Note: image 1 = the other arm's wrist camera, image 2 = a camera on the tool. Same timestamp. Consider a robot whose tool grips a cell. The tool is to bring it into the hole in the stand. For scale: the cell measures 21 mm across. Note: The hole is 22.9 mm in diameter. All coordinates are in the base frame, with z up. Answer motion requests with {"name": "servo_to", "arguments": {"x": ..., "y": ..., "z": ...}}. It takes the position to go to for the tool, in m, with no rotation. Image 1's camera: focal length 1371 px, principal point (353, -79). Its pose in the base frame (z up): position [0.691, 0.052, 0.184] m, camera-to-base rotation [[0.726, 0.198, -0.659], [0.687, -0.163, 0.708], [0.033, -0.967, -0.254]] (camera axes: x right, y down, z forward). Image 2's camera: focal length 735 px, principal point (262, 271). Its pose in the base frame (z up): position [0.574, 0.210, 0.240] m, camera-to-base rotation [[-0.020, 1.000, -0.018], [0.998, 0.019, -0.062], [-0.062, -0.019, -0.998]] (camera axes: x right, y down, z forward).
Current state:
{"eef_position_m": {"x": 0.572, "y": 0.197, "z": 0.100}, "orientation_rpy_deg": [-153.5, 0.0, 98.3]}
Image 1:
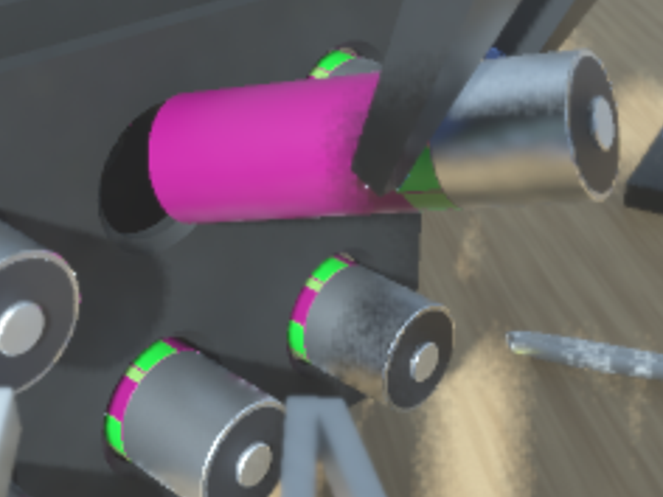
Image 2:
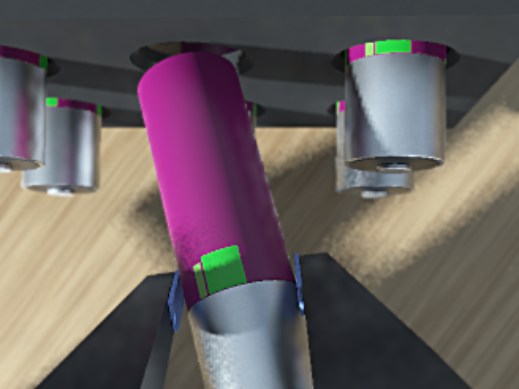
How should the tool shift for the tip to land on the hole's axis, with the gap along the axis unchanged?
{"name": "servo_to", "arguments": {"x": 0.572, "y": 0.197, "z": 0.095}}
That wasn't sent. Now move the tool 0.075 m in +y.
{"name": "servo_to", "arguments": {"x": 0.572, "y": 0.272, "z": 0.100}}
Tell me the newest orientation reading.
[-153.5, 0.0, 98.3]
